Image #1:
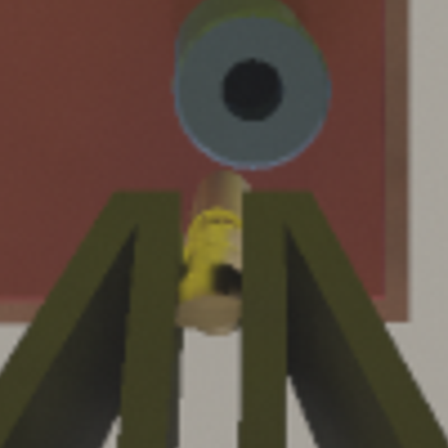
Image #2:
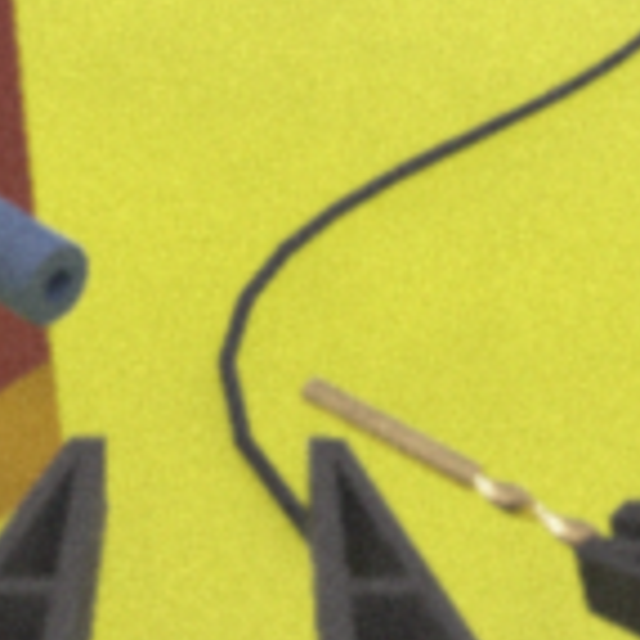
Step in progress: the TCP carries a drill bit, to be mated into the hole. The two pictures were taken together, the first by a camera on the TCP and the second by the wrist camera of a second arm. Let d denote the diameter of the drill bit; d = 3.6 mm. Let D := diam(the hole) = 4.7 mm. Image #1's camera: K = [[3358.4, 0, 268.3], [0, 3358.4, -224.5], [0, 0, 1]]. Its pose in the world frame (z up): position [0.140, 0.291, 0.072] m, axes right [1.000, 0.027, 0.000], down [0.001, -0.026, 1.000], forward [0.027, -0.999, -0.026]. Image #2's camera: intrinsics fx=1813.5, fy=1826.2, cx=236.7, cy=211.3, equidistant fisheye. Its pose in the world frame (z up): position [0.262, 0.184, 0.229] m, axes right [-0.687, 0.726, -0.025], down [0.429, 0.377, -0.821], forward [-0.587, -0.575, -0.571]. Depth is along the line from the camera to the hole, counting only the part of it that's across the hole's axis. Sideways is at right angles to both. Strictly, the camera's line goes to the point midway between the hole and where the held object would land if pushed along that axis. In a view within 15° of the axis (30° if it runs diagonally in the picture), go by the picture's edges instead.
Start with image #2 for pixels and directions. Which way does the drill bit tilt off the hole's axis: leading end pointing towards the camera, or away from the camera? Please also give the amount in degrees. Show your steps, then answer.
If it were straight, the drill bit would be seen about 60° from end-on
It's seen about 61° from end-on
Its rear end leans 61 - 60 = 1° away from the camera, so its leading end points towards the camera
Answer: Towards, 1°
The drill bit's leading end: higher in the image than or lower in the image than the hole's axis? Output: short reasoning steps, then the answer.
Leading end at (308, 388), hole at (57, 285)
Gap along the axis ≈ 40.7 mm
Pushed straight in, it lands at (70, 250)
Its miss has a component of 36.8 px up in the image
Scale that way ≈ 7.82 px/mm
Offset = 36.8 / 7.82 = 4.7 mm
Answer: Higher
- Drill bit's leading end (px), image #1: (223, 198)
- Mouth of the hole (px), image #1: (252, 90)
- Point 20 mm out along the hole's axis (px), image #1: (258, 109)
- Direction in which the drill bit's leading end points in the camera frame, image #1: [0.00, 0.03, 1.00]
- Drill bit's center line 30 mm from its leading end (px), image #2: (521, 504)
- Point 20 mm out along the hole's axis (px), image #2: (167, 351)
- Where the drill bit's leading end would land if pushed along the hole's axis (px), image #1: (216, 144)
